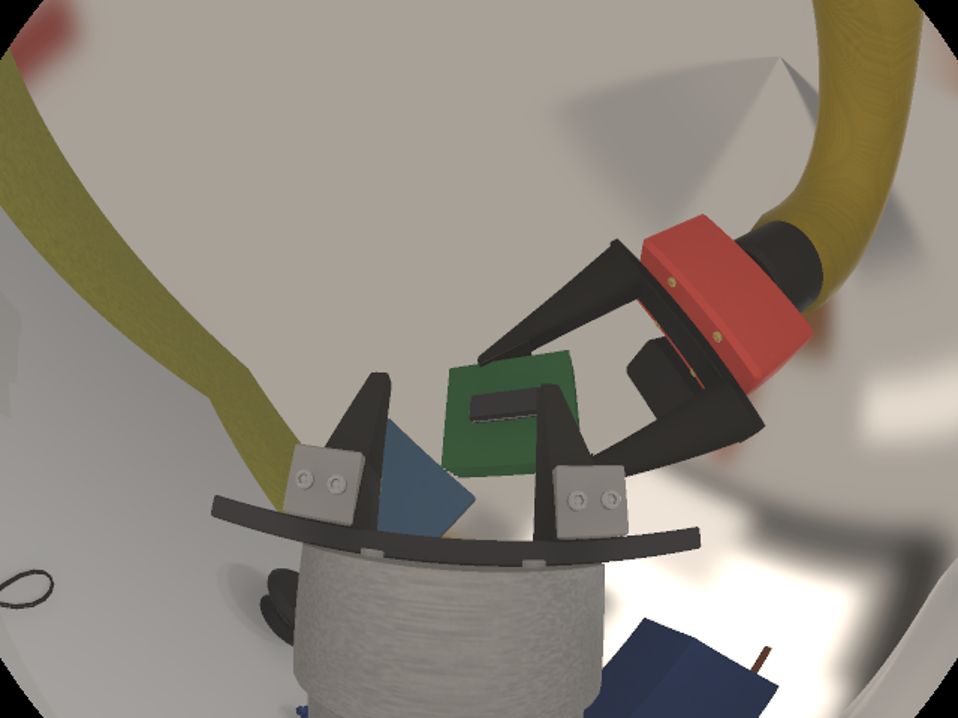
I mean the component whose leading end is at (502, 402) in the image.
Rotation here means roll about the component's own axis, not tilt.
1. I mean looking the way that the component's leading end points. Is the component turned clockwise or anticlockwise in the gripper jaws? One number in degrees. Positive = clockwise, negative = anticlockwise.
-23

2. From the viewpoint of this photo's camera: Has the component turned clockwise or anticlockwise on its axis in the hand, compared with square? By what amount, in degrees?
23 degrees clockwise

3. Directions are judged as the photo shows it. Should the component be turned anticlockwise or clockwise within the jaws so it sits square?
anticlockwise
